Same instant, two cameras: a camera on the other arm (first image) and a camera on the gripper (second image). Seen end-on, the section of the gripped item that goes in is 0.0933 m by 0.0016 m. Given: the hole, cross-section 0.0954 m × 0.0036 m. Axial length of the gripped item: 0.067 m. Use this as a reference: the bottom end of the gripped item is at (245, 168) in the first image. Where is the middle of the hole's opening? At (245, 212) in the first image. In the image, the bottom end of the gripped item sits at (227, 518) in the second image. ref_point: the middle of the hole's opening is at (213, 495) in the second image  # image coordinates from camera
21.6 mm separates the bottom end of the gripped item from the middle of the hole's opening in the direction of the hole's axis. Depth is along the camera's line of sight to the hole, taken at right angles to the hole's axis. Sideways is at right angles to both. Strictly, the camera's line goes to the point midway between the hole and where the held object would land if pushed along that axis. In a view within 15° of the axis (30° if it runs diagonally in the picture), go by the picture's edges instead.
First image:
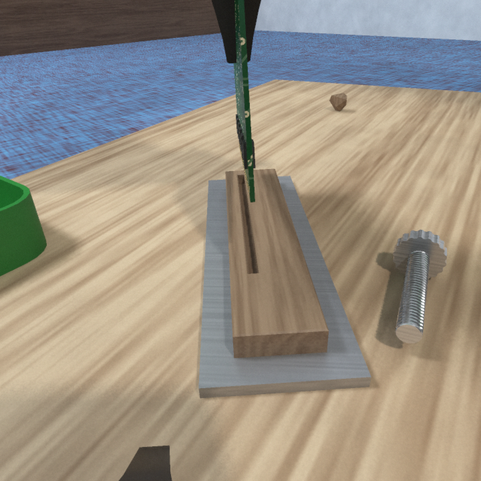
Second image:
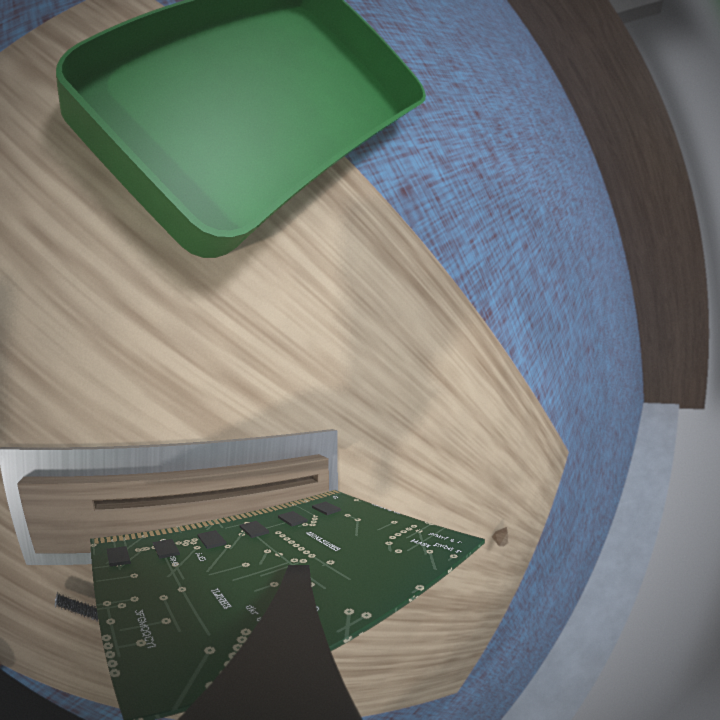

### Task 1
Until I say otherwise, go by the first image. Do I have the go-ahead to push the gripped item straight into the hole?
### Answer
Not yet. Swing the gripped item's tail end 7° towards the camera, pivoting on its leading end. Then slide it straight in.
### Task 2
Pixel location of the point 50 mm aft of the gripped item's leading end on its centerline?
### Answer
(237, 39)
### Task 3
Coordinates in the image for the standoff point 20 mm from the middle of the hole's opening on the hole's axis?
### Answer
(244, 171)
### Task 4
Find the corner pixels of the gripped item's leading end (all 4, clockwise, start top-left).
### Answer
(239, 147), (242, 147), (254, 200), (249, 200)
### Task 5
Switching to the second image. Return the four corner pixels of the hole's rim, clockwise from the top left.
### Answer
(94, 501), (317, 475), (317, 482), (96, 510)
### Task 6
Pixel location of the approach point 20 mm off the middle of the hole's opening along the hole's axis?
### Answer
(226, 515)
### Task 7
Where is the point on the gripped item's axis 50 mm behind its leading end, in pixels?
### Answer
(314, 592)
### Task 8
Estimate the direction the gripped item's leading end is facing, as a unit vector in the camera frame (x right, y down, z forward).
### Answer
[-0.68, 0.03, 0.73]
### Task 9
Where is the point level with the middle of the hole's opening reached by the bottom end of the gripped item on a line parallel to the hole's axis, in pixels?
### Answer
(212, 496)
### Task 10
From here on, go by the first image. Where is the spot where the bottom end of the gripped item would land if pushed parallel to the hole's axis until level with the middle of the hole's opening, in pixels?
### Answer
(246, 212)
